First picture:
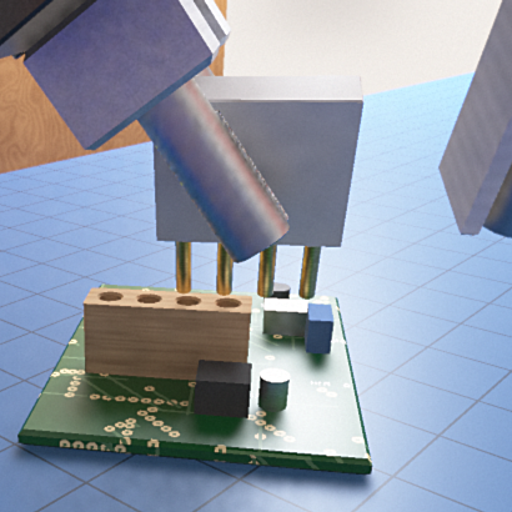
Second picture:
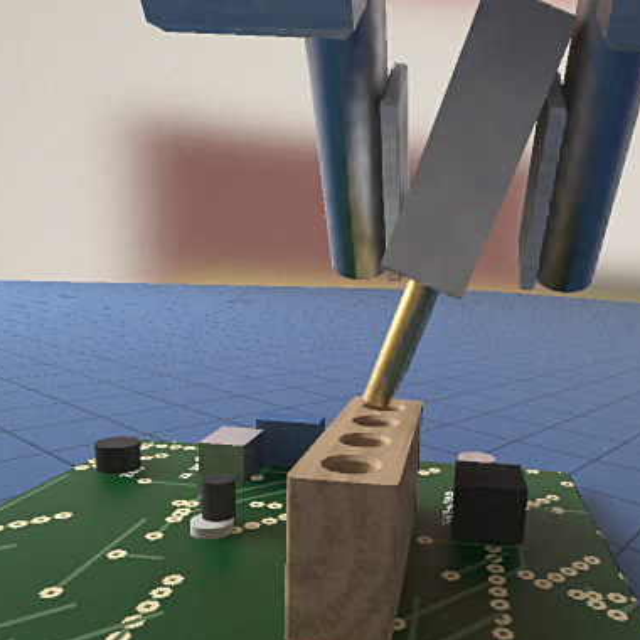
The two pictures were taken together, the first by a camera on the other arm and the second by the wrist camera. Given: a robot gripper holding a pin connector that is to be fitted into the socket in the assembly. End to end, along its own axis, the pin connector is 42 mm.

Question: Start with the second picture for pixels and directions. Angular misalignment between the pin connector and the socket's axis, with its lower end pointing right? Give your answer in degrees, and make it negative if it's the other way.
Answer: -18.5
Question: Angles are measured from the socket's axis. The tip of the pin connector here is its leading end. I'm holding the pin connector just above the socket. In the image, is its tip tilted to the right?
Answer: No
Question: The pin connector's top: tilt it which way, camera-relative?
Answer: Away from the camera.
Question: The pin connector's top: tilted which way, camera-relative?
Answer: Toward the camera.
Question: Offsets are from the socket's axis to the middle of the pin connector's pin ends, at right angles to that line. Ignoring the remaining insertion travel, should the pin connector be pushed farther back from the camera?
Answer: No.
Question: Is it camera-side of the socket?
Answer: No.
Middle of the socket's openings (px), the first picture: (168, 299)
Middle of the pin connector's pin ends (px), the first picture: (244, 291)
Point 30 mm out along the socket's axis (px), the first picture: (172, 148)
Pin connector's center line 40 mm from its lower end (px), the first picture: (255, 100)
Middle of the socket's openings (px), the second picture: (370, 429)
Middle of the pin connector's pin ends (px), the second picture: (388, 382)
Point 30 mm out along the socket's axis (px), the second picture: (383, 138)
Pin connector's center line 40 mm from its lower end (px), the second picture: (510, 77)
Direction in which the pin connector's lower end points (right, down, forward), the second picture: [-0.38, 0.90, 0.23]
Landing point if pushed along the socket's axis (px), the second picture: (387, 401)
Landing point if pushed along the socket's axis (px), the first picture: (243, 303)
